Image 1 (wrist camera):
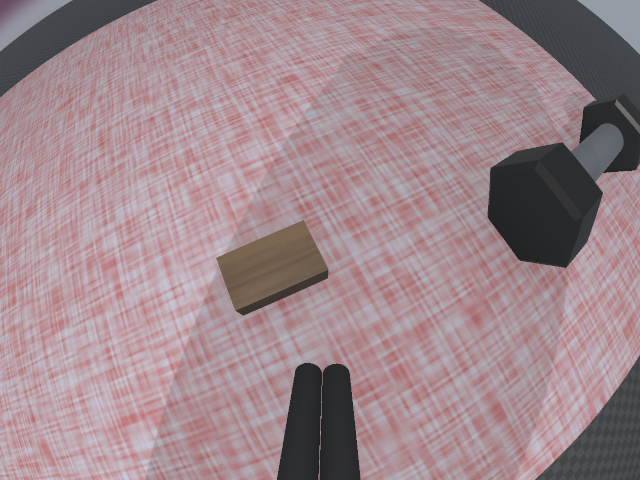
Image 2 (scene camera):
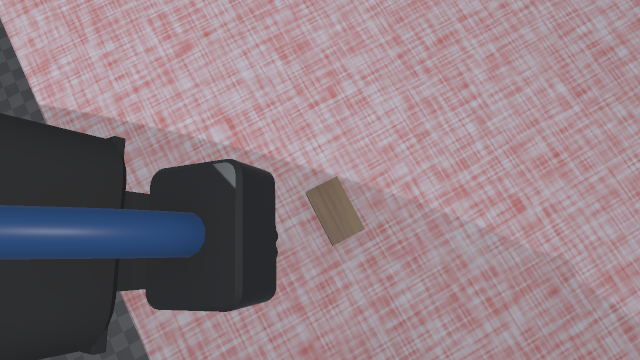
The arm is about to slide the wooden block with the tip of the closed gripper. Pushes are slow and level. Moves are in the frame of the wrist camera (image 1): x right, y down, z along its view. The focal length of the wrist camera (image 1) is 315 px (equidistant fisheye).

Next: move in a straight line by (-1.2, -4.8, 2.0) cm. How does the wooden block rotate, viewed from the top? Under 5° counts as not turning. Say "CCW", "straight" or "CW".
CCW

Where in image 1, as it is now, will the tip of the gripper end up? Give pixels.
(294, 257)

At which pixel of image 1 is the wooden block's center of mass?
(272, 268)
